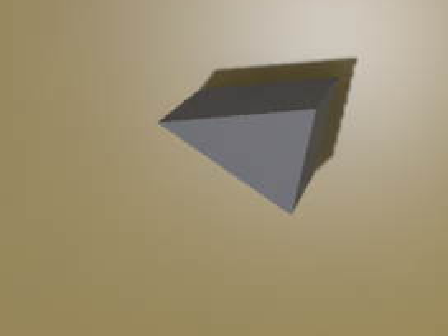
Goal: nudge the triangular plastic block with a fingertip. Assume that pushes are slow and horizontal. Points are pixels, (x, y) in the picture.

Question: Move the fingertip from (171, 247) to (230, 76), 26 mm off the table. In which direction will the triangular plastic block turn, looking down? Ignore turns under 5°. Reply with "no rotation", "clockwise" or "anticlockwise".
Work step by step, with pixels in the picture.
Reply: In the picture, it goes mostly up.
The center of mass is at (271, 131). Projected to the push's height, it's at (262, 141).
The push's line passes left of the center of mass.
Pushing up, left of the center of mass, turns it clockwise.
Answer: clockwise
